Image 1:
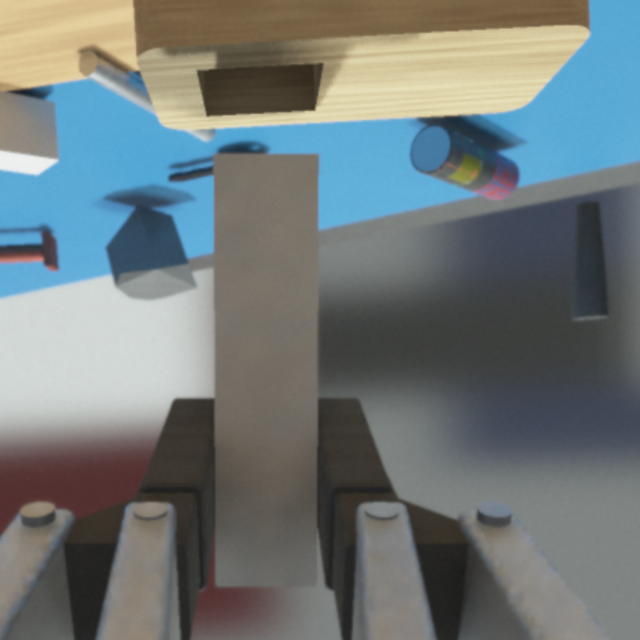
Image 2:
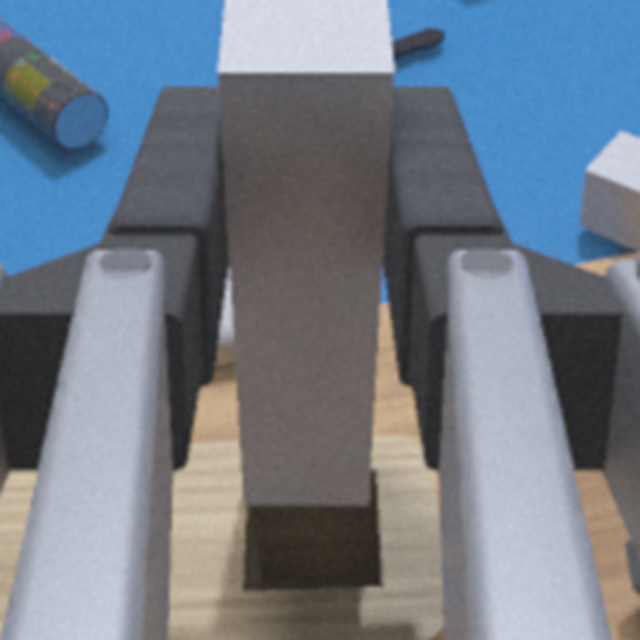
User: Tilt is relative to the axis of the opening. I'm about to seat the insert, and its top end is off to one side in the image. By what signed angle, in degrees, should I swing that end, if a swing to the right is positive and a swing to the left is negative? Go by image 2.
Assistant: -3°

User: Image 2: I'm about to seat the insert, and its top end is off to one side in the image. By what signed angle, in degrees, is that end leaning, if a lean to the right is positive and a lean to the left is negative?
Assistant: 3°

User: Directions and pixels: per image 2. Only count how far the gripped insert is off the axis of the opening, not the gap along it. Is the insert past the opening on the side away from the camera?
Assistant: Yes

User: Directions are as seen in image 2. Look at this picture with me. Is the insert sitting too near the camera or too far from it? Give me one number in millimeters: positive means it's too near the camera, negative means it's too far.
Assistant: -5.3 mm
